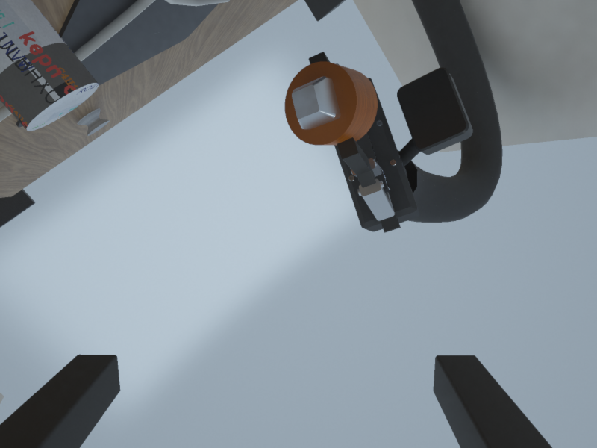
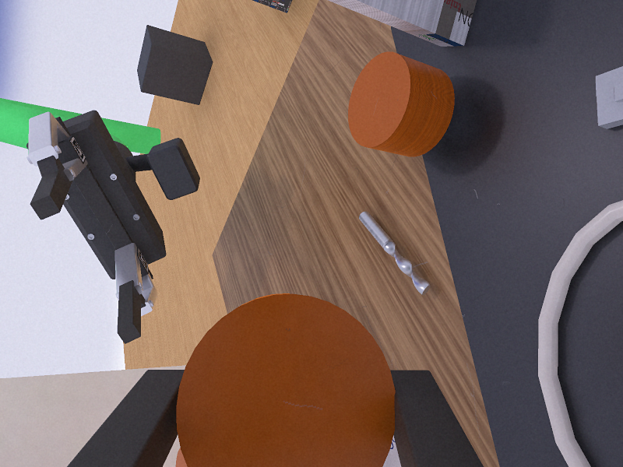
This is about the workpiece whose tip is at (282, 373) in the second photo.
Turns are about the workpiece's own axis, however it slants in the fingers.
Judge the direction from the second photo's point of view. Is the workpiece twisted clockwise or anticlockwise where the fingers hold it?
anticlockwise
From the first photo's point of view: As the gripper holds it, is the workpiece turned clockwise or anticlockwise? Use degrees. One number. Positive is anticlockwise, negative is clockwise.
-8.4
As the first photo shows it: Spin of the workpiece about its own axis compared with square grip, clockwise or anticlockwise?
clockwise
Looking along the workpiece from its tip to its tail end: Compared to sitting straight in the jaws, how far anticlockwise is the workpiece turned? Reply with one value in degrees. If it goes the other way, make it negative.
-8.4
